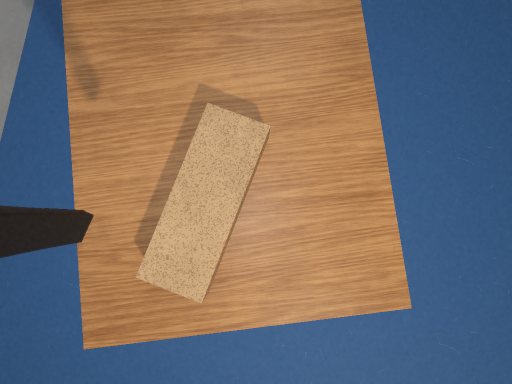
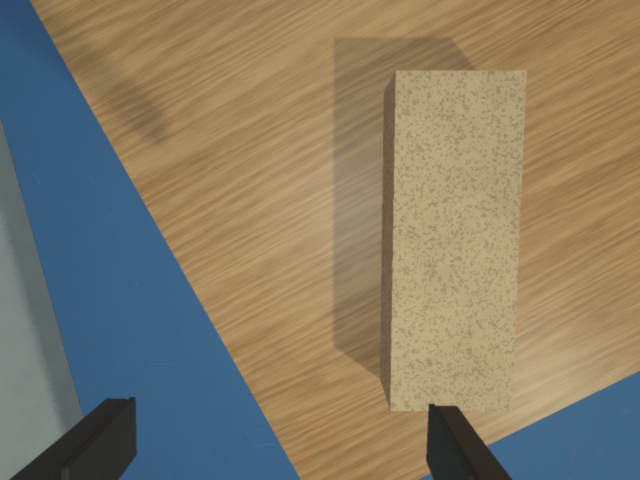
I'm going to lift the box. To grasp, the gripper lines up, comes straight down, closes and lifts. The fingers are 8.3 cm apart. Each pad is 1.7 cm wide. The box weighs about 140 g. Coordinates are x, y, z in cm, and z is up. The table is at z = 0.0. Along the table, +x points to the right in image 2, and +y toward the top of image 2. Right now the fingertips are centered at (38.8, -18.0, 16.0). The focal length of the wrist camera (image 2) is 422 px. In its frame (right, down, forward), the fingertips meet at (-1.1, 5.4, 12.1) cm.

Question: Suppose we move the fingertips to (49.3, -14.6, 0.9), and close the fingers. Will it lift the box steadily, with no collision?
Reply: No

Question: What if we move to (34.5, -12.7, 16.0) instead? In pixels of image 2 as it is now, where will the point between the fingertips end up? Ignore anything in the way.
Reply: (122, 246)

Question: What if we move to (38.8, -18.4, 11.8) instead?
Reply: (292, 381)

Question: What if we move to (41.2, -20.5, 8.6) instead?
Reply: (347, 395)
